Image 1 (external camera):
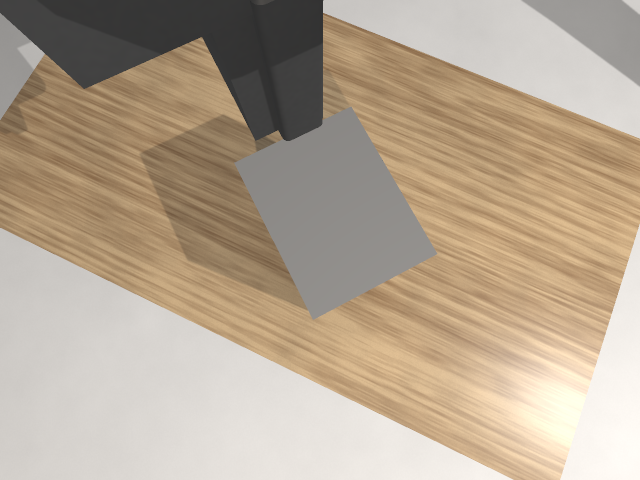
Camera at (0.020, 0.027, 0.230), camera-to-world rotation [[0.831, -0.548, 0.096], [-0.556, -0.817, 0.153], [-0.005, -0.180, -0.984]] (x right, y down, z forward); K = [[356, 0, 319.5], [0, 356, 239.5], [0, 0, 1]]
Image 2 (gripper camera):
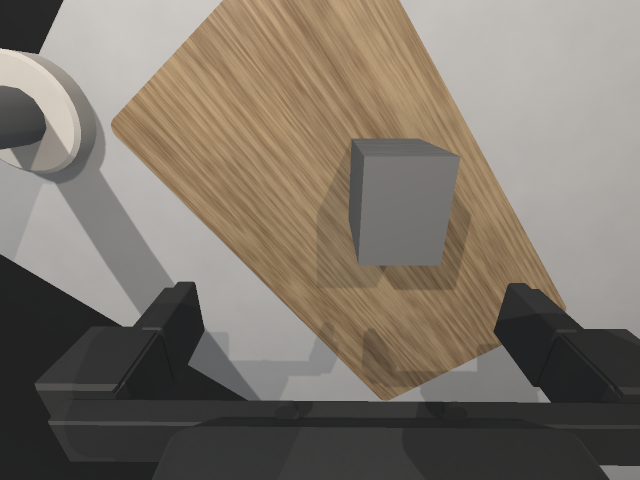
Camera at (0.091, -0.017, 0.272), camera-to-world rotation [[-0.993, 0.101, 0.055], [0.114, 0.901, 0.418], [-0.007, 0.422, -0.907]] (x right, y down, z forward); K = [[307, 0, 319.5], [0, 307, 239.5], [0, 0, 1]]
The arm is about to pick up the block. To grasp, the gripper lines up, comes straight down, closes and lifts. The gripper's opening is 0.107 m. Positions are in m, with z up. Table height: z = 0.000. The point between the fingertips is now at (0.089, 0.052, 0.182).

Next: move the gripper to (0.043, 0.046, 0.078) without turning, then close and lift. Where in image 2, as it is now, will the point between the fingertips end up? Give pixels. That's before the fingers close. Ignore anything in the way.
(405, 193)

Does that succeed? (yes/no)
yes
